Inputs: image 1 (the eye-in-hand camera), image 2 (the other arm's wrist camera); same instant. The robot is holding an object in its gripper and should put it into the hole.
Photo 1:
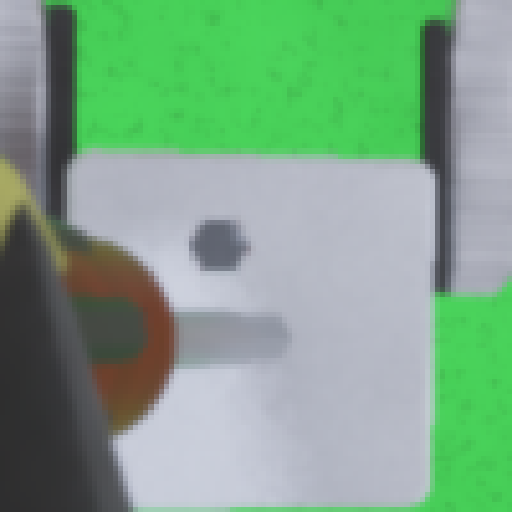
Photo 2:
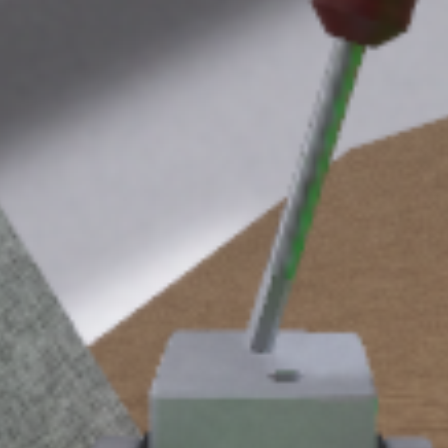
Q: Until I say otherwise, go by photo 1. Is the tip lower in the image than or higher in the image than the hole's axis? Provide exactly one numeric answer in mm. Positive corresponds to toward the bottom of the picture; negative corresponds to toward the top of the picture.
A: 7
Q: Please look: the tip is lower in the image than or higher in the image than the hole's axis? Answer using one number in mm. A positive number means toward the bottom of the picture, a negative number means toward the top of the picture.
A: 7
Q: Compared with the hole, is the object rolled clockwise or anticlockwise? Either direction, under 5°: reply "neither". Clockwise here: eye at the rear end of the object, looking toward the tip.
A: neither
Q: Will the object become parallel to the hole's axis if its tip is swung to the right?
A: No
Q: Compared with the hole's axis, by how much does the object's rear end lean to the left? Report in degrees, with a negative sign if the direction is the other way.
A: 16
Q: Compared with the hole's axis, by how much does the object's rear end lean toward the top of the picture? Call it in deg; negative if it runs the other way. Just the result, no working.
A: 3
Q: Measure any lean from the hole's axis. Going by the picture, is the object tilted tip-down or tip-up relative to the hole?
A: tip-down
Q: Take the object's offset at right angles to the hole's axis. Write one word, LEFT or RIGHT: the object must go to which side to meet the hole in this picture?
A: LEFT
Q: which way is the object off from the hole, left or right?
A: right
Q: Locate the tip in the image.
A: (267, 337)
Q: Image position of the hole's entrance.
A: (218, 246)
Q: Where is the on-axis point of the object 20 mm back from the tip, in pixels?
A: (186, 339)
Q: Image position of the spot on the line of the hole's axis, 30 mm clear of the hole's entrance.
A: (220, 251)
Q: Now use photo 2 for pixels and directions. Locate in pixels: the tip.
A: (257, 348)
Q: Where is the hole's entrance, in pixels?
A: (285, 375)
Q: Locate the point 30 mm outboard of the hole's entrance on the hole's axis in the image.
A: (289, 118)
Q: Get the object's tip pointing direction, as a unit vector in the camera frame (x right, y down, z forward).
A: [-0.28, 0.93, 0.24]
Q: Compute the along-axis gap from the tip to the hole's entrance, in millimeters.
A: 1
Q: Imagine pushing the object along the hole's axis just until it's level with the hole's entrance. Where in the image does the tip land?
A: (257, 358)
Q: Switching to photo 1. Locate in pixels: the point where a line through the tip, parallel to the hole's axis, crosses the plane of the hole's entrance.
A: (267, 337)
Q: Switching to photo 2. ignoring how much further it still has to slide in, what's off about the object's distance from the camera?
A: it's too far
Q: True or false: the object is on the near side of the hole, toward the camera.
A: False
